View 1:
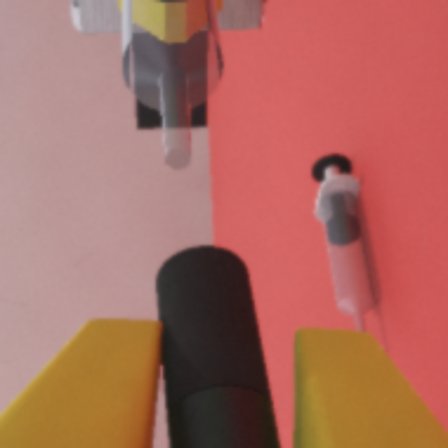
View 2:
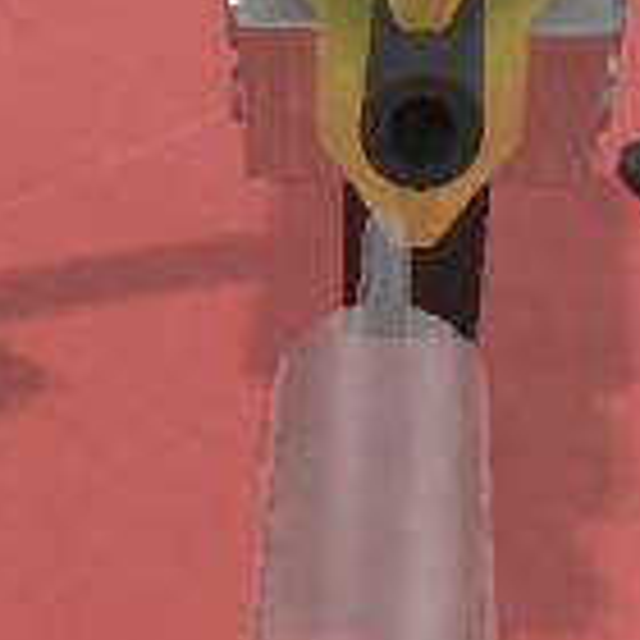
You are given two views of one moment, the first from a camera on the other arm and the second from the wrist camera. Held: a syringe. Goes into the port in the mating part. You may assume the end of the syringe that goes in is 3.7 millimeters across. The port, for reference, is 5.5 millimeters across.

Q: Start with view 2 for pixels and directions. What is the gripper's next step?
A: Tilt the syringe's rear end 2.1 degrees to the near side, pivoting on its tip. Shift the syringe 2.1 mm right and 1.1 mm to the far side. Then push it straight in.
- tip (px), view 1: (178, 159)
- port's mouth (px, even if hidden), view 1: (202, 278)
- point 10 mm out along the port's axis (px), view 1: (193, 215)
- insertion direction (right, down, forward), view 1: [0.08, 0.75, -0.66]
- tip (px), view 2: (386, 229)
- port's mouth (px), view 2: (421, 133)
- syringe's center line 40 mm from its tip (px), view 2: (371, 615)
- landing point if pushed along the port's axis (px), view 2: (395, 118)
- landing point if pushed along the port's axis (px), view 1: (191, 263)
